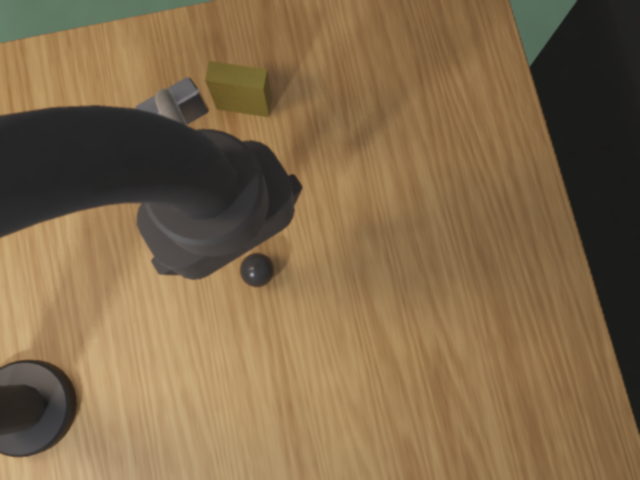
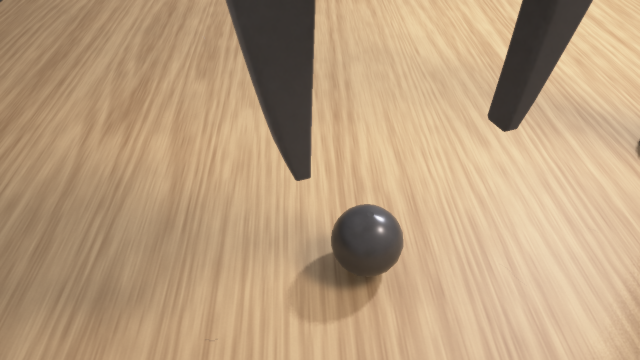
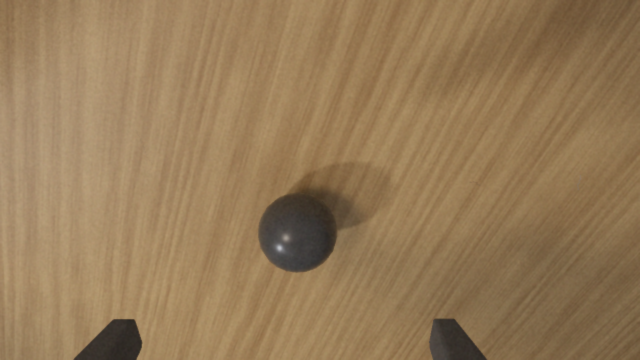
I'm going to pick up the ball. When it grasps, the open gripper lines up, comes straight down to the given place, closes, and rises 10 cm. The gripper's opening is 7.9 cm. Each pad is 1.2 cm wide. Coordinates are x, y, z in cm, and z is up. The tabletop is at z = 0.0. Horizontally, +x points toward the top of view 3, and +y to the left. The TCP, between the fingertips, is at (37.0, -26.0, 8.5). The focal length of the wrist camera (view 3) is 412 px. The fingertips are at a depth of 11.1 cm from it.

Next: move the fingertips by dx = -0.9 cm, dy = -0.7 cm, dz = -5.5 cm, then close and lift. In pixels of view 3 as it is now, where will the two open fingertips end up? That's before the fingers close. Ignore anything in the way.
(214, 234) and (414, 233)

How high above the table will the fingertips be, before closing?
3.0 cm

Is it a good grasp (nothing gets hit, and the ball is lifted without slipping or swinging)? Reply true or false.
false
